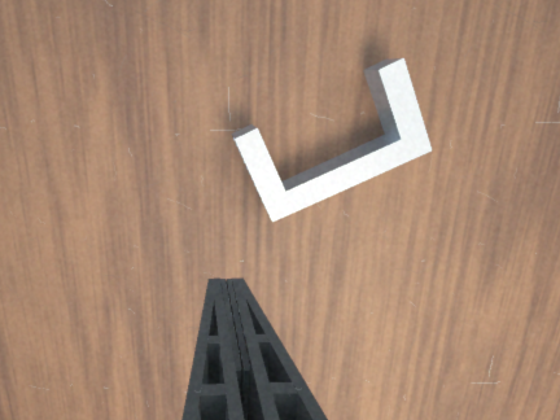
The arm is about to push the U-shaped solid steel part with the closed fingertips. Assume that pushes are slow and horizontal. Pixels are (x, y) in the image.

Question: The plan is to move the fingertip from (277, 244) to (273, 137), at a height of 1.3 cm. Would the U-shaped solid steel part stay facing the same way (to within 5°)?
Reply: No.
